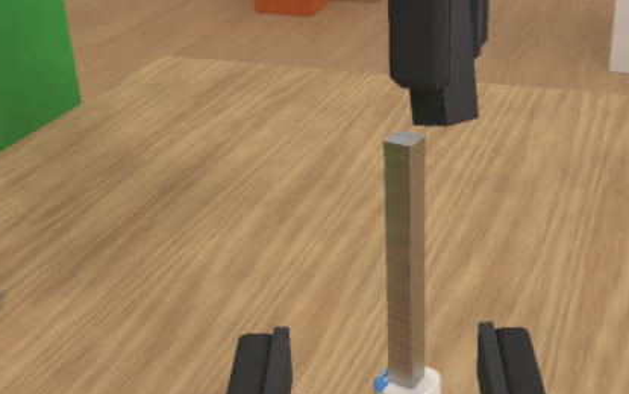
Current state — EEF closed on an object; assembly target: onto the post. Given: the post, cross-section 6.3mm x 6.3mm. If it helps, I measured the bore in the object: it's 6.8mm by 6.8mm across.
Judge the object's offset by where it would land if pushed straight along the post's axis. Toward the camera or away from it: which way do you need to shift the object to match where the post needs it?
Away
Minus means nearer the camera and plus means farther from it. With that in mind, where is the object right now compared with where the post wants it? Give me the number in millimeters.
-14 mm
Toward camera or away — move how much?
14 mm away from the camera.
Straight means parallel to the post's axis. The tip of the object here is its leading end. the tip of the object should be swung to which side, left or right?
left
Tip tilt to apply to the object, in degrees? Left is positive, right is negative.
+6.0°
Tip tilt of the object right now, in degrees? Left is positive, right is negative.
-6.0°
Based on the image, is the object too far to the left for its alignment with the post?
No
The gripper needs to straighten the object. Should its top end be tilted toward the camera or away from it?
toward
